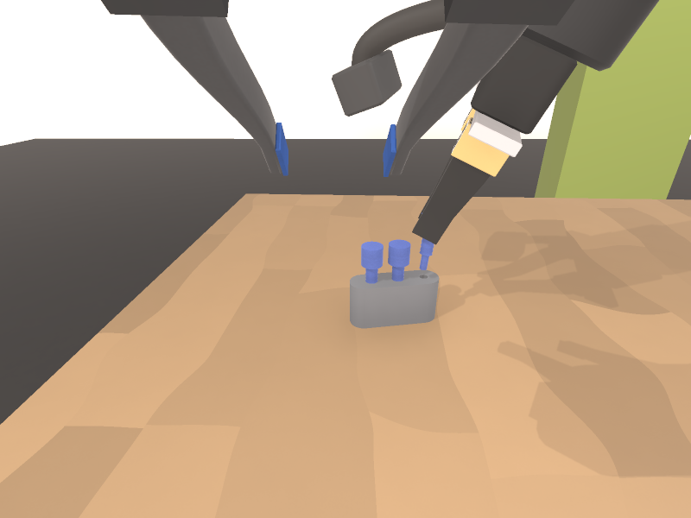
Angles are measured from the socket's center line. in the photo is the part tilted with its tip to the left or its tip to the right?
left

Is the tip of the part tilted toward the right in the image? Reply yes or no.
no

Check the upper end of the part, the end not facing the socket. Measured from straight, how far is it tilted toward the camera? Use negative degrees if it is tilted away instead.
-8°

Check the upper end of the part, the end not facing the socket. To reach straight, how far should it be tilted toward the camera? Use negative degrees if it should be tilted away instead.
8°

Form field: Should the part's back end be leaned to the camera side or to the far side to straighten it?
The back end should be leaned 8° to the camera side.

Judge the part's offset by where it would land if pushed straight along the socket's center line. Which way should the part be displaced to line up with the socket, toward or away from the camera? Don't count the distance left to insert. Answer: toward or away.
away
